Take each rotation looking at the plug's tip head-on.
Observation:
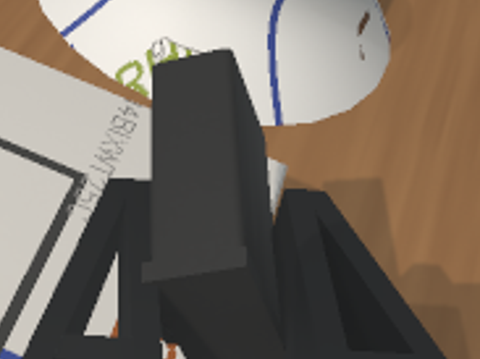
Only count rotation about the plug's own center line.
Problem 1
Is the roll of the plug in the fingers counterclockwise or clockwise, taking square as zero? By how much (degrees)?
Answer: 25° clockwise
